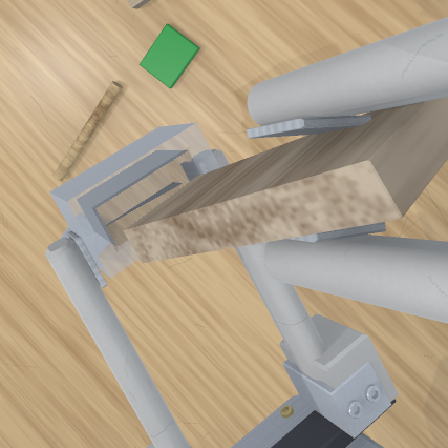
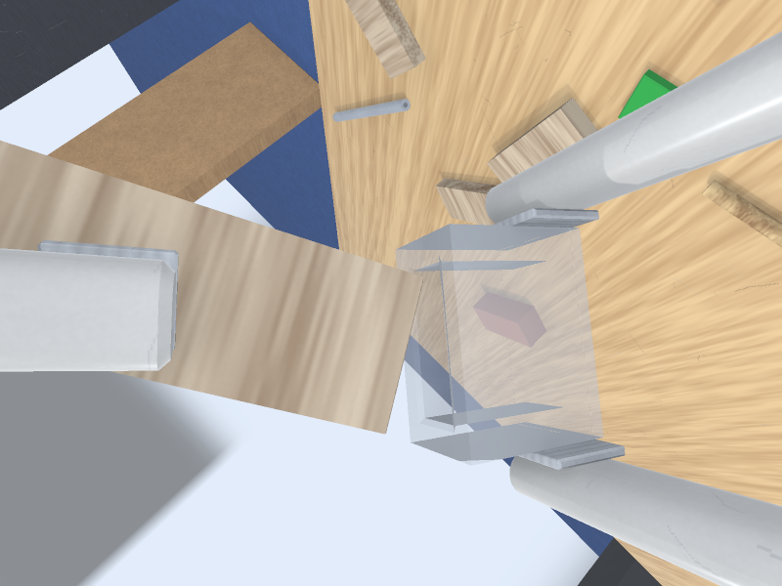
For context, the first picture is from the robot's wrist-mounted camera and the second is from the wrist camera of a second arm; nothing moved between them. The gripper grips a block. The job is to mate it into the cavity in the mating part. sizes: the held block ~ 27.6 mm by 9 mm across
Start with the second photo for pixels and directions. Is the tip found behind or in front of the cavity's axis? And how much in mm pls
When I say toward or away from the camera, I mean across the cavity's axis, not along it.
In front, 4 mm
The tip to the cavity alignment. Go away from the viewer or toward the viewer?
Away
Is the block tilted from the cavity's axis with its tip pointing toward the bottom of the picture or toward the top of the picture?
Down
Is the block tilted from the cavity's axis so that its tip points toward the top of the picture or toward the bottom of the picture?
Down
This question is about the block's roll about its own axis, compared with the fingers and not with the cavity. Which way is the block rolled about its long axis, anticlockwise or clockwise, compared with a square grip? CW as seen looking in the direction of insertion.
Anticlockwise
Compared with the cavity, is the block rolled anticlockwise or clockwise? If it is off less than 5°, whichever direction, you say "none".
none
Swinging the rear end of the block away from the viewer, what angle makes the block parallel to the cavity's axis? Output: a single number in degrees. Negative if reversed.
-7
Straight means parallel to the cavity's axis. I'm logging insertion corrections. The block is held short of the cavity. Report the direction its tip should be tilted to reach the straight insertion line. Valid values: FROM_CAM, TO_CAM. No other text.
FROM_CAM
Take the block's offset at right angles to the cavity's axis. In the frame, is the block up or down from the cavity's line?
It's down from the line in the frame.
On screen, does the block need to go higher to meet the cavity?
Yes
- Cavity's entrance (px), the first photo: (155, 197)
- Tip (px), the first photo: (170, 217)
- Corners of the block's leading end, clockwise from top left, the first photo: (122, 230), (195, 177), (212, 206), (141, 263)
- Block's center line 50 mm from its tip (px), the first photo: (328, 172)
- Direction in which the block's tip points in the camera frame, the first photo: [-0.51, 0.29, 0.81]
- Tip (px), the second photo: (398, 353)
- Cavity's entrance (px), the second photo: (428, 343)
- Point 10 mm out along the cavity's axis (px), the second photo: (381, 347)
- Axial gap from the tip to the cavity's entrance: 9 mm
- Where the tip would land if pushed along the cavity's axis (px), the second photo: (439, 349)
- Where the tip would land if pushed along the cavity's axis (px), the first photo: (158, 213)
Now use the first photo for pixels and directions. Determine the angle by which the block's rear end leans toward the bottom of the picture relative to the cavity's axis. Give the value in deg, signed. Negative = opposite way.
-19
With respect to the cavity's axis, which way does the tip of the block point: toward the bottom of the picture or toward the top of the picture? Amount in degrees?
Down, 19°
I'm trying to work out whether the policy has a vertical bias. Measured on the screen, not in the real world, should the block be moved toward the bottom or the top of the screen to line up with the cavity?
Top
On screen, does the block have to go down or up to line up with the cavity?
Up
